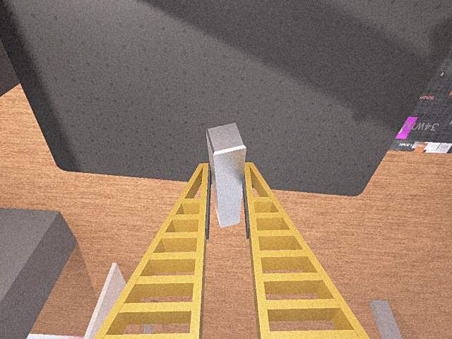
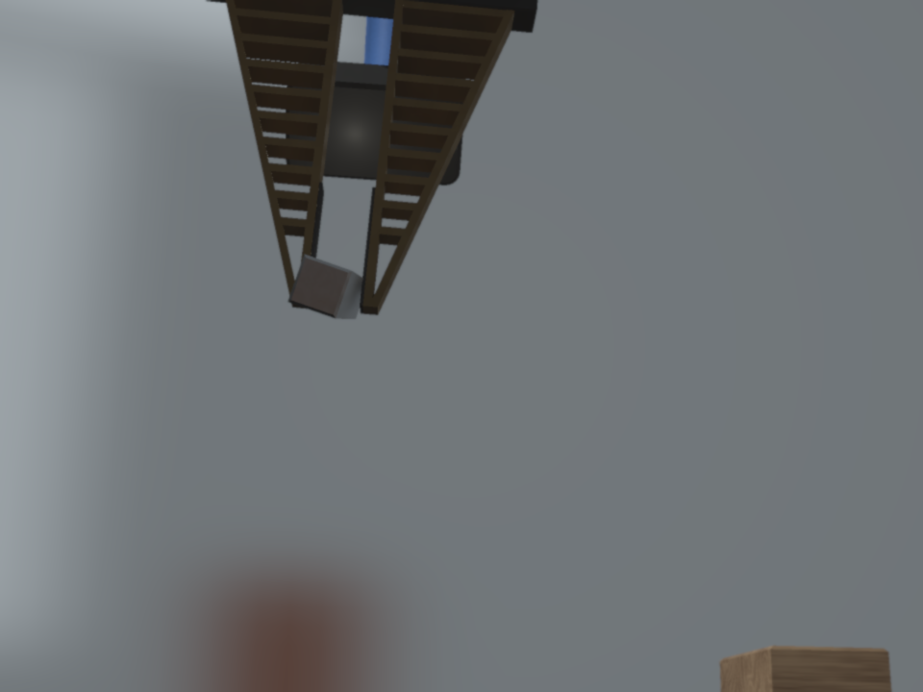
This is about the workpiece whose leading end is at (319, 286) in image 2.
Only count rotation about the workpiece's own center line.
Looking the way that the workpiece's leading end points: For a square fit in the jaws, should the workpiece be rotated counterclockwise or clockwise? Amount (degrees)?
14° clockwise

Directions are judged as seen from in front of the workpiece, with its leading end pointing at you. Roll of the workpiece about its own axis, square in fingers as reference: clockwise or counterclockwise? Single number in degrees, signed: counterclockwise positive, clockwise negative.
-14

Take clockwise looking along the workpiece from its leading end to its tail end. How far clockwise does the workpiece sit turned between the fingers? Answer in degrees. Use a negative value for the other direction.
14

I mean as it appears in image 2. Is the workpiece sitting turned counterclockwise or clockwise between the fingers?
Clockwise
